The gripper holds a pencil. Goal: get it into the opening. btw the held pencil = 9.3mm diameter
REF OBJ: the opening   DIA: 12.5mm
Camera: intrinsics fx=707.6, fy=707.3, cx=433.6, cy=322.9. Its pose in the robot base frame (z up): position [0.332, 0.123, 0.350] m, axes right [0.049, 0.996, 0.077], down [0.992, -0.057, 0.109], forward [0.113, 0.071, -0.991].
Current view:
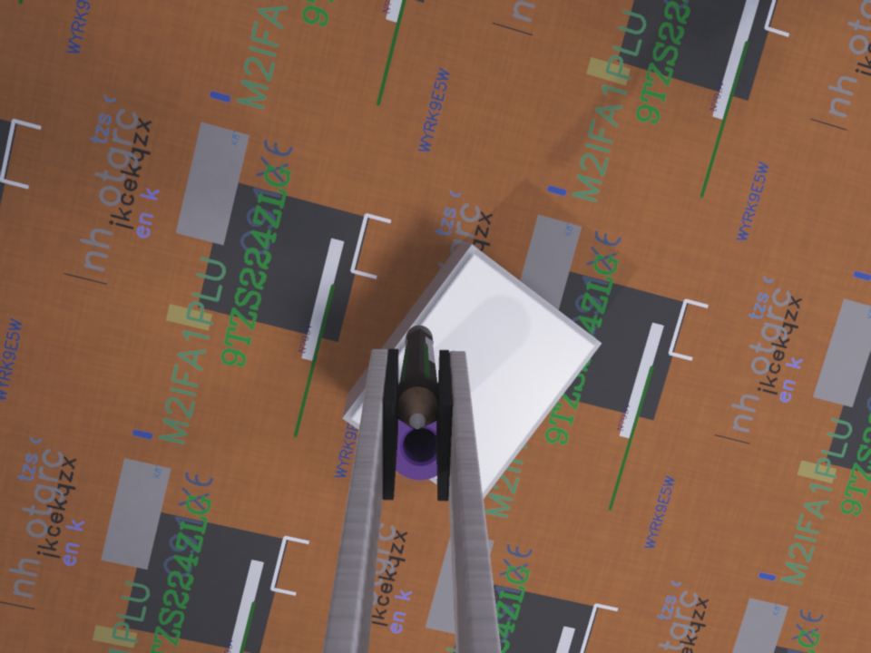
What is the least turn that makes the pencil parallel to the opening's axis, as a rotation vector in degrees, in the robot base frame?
[-3, 0, 0]

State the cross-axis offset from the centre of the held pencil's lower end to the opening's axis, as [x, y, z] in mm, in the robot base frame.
[38.0, -1.3, 0.0]

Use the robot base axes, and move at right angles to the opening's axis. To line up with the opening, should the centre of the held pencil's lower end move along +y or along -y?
-y

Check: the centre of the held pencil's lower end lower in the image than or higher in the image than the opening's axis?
Higher

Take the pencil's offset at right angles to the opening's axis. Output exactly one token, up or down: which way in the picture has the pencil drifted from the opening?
up

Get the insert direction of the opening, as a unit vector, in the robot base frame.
[0.00, 0.00, -1.00]

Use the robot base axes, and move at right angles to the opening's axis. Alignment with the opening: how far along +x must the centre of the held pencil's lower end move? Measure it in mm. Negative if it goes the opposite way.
38

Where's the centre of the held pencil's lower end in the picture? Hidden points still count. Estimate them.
(419, 338)

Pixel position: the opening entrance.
(420, 445)

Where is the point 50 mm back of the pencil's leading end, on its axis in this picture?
(418, 361)

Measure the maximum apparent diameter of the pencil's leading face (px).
21 px

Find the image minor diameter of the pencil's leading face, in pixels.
21 px

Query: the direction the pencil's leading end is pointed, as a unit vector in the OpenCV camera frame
[-0.02, -0.11, 0.99]

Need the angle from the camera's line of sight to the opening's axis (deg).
16°

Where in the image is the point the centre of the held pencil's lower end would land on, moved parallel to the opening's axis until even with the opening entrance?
(419, 337)

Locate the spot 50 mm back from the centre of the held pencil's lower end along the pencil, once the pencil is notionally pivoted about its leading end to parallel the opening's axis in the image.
(429, 362)
